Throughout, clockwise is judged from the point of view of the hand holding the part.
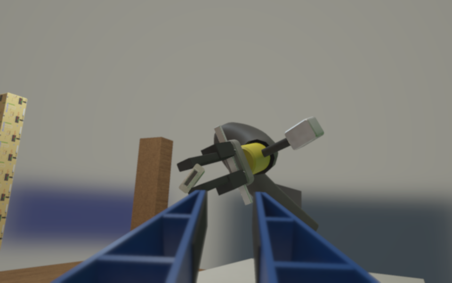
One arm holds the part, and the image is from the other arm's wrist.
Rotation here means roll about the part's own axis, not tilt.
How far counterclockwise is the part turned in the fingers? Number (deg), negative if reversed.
-31
